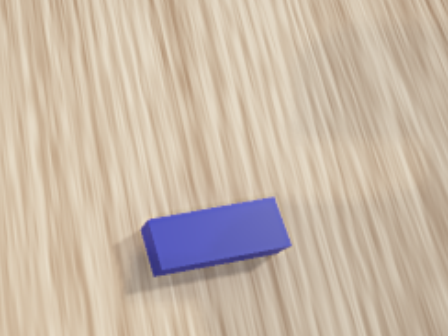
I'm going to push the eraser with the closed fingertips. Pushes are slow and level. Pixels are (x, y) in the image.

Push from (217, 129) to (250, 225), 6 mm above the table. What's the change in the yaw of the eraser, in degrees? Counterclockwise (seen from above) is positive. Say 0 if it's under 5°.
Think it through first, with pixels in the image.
In the image, it goes mostly down.
The center of mass is at (213, 237).
The push's line passes right of the center of mass.
Pushing down, right of the center of mass, turns it clockwise.
Answer: -28
